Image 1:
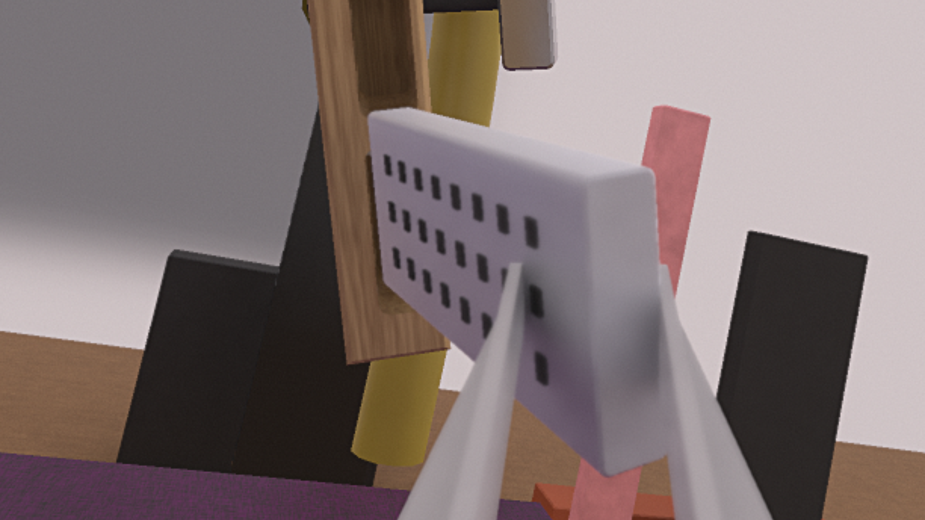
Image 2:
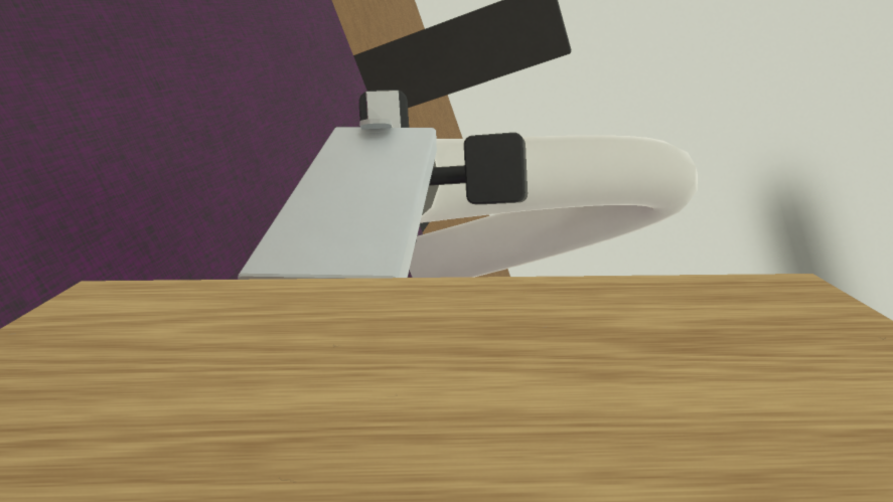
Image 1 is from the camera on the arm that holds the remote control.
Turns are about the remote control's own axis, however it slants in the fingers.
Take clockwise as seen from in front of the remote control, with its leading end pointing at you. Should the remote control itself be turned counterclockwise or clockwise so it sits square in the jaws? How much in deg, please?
Counterclockwise, 5°
